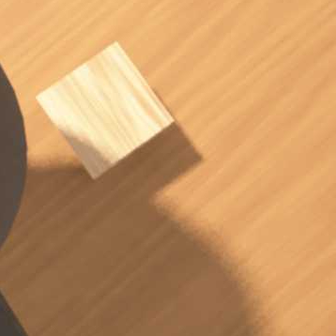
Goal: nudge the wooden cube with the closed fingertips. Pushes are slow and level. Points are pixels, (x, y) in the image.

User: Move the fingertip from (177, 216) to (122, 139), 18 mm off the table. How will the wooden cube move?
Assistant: It slides along with almost no turn.
